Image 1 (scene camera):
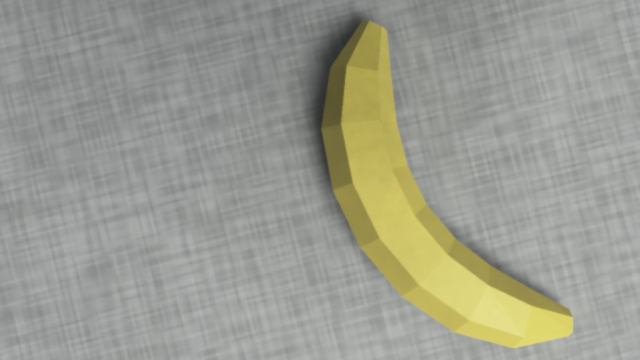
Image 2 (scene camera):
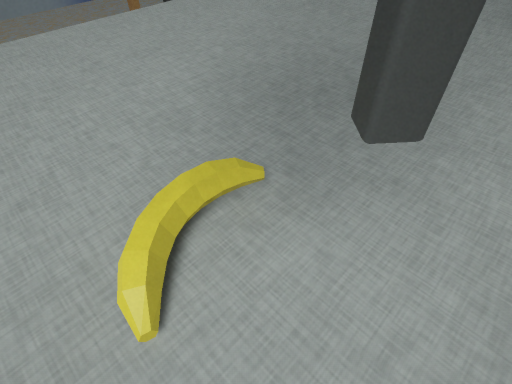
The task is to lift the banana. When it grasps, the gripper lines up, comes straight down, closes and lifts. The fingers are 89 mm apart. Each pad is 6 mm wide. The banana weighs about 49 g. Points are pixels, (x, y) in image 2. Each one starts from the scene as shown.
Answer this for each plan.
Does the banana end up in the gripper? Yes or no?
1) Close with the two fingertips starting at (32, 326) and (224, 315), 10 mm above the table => No
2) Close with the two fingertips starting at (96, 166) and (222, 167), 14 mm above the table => No
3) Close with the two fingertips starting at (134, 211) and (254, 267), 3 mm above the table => Yes
